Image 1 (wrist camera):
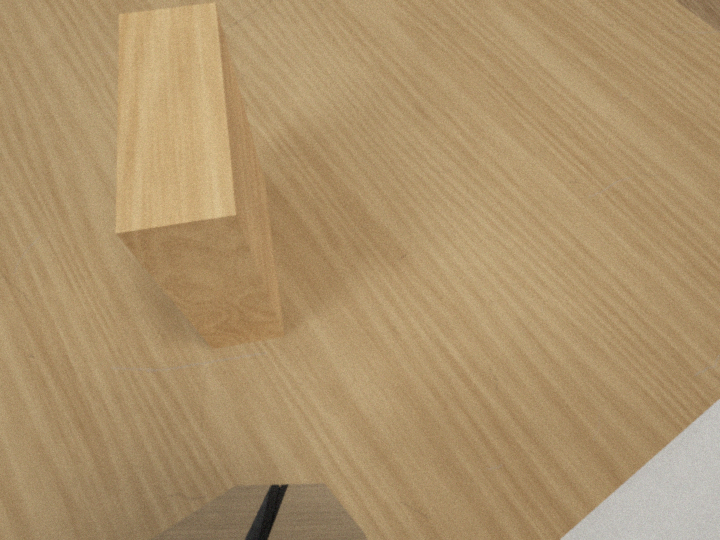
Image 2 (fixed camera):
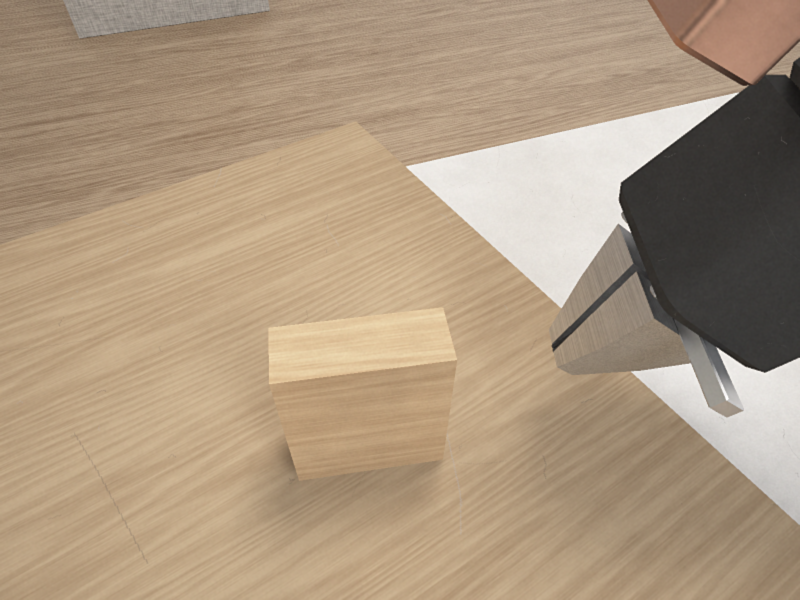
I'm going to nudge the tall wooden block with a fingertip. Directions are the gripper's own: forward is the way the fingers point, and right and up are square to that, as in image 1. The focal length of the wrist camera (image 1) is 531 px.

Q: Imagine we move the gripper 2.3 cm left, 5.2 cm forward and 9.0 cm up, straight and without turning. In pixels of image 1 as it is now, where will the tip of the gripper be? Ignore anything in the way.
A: [202, 82]

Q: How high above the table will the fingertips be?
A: 5.1 cm

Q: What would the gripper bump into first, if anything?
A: The tall wooden block

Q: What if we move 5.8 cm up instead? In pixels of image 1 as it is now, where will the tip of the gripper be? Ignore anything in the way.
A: [265, 224]

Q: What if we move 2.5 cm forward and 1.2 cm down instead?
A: [296, 481]

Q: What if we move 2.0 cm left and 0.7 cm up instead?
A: [182, 475]
